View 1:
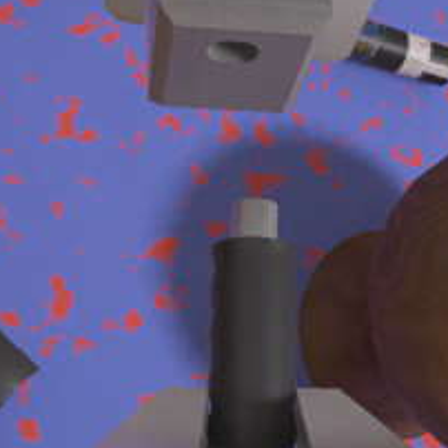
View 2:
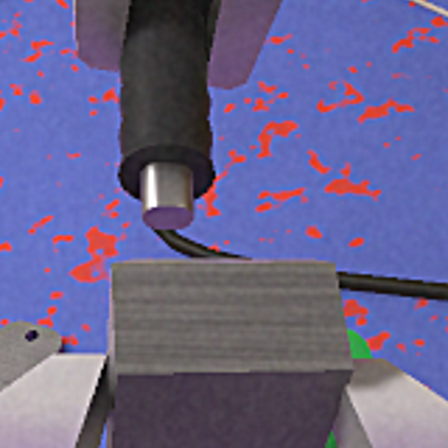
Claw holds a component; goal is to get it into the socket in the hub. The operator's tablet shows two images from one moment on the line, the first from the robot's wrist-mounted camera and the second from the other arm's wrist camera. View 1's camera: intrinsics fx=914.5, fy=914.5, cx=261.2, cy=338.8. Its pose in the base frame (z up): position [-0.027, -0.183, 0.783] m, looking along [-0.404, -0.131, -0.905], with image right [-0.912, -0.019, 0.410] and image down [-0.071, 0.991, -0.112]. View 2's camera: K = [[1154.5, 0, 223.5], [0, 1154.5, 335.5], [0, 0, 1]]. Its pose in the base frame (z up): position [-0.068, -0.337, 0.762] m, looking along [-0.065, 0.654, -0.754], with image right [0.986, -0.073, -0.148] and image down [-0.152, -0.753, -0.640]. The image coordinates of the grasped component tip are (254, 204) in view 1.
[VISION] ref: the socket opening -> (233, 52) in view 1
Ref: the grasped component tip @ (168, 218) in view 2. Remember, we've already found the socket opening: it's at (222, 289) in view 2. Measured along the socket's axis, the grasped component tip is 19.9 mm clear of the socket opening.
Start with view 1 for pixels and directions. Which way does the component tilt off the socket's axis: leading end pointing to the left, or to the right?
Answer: Right
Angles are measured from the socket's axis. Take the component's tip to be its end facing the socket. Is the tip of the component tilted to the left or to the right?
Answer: The tip is tilted to the right.
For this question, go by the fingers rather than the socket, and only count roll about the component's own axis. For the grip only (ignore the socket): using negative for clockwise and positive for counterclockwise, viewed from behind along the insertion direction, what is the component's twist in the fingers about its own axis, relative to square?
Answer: -8°
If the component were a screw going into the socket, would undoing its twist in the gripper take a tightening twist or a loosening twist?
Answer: It would take a loosening twist of 8 degrees.
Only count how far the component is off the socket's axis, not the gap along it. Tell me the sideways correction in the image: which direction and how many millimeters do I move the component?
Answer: Left, 2.6 mm
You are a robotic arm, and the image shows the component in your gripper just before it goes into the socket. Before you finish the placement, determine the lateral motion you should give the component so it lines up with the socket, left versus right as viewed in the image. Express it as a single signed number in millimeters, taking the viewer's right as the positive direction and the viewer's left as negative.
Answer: -2.6 mm
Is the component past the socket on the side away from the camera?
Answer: Yes
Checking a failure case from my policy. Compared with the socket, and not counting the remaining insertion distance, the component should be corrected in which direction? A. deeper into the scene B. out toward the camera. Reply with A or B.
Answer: B
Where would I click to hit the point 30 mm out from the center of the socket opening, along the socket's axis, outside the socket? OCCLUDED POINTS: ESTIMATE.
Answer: (238, 241)
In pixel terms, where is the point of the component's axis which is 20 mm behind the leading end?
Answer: (253, 328)
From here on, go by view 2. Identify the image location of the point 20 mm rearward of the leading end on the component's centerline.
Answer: (165, 111)
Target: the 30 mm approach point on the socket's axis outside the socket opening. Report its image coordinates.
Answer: (202, 107)
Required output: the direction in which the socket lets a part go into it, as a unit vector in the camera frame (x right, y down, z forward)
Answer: [0.09, 0.83, -0.55]
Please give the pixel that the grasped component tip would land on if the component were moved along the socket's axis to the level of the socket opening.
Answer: (178, 340)
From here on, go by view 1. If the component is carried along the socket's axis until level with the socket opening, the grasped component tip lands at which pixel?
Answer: (250, 90)
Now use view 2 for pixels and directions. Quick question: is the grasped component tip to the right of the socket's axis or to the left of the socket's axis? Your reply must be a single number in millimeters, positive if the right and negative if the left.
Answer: -6.0
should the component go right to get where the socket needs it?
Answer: yes
